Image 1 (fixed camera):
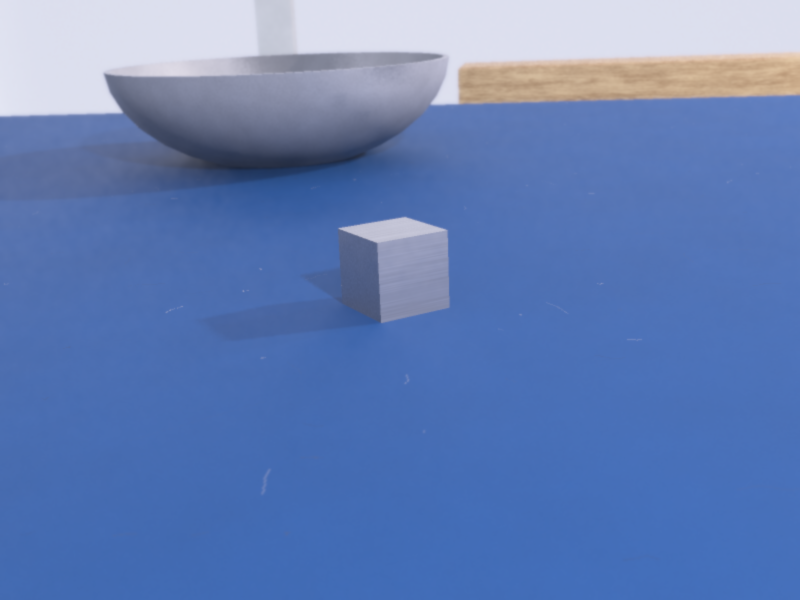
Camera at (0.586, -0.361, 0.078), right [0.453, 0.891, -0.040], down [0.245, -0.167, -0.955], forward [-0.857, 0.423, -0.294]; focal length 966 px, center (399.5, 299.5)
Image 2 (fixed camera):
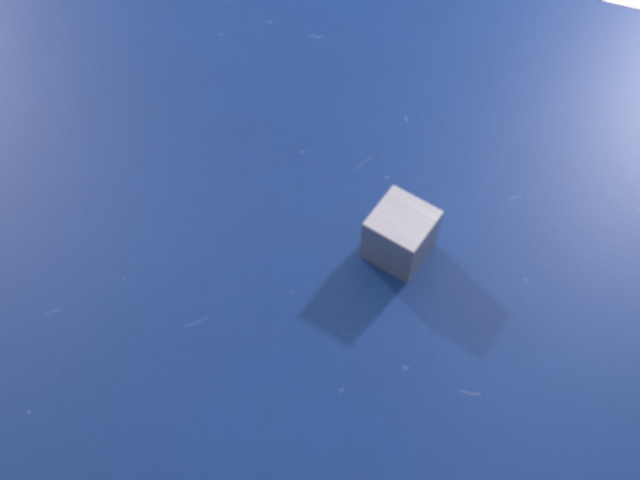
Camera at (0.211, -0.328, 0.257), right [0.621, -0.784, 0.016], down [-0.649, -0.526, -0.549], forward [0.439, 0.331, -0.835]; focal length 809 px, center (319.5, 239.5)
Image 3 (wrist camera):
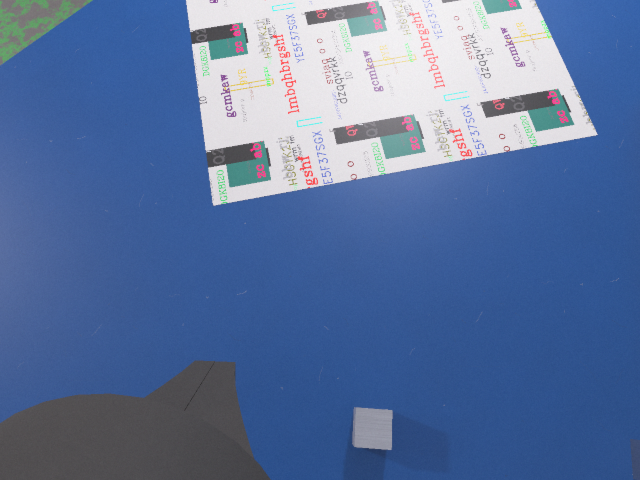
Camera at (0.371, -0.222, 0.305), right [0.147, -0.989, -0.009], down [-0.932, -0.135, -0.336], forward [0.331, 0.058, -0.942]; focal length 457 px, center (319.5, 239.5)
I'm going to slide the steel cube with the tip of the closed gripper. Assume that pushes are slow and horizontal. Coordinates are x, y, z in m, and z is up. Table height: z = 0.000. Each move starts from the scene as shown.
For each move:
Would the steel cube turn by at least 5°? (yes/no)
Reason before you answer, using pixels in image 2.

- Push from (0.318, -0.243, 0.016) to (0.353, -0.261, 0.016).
Center of mass: (400, 234)
Path: (308, 293) to (410, 254)
Looking along the push, its line passes 0.012 m right of the center of mass.
Pushing on the right turns it counterclockwise.
Answer: yes

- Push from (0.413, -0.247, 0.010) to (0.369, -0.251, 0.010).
Center of mass: (400, 234)
Path: (466, 146) to (410, 221)
The line of the push goes through the center of mass.
That leaves almost no lever to turn it.
Answer: no

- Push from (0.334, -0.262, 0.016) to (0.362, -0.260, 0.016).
Center of mass: (400, 234)
Path: (381, 293) to (422, 236)
Looking along the push, its line passes 0.008 m right of the center of mass.
Pushing on the right turns it counterclockwise.
Answer: yes

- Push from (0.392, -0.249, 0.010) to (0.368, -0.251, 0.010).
Center of mass: (400, 234)
Path: (439, 181) to (408, 223)
The line of the push goes through the center of mass.
That leaves almost no lever to turn it.
Answer: no

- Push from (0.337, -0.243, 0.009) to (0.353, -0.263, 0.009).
Center of mass: (400, 234)
Path: (340, 267) to (413, 267)
Looking along the push, its line passes 0.013 m right of the center of mass.
Pushing on the right turns it counterclockwise.
Answer: yes

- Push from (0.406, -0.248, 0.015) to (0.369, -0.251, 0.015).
Center of mass: (400, 234)
Path: (461, 149) to (412, 213)
The line of the push goes through the center of mass.
That leaves almost no lever to turn it.
Answer: no

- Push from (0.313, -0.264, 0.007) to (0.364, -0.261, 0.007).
Center of mass: (400, 234)
Path: (346, 352) to (423, 248)
Looking along the push, its line passes 0.009 m right of the center of mass.
Pushing on the right turns it counterclockwise.
Answer: yes
